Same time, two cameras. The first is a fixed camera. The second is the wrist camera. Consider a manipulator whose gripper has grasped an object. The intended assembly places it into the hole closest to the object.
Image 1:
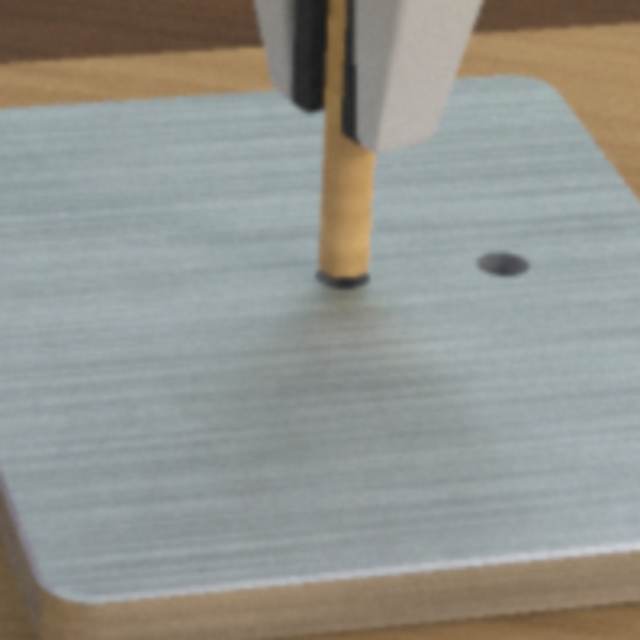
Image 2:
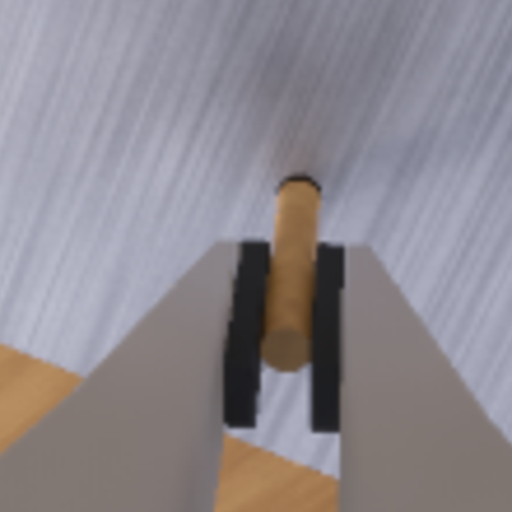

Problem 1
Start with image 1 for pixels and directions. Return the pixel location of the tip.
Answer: (343, 265)

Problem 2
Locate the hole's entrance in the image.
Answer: (342, 276)

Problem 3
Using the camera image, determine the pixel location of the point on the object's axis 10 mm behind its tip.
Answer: (348, 153)

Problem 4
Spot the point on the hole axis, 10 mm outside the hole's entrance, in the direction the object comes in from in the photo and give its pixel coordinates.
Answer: (348, 164)

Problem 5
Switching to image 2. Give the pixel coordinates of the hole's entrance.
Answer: (299, 195)

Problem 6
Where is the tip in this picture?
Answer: (298, 200)

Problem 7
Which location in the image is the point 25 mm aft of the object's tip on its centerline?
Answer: (286, 341)

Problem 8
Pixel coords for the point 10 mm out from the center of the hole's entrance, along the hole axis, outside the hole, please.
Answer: (295, 245)

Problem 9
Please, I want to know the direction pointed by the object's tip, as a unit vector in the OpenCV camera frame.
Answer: [0.16, -0.28, 0.95]

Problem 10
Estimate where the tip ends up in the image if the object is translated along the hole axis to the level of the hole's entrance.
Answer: (299, 195)

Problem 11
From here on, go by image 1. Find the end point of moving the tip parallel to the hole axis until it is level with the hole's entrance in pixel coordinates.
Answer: (342, 276)
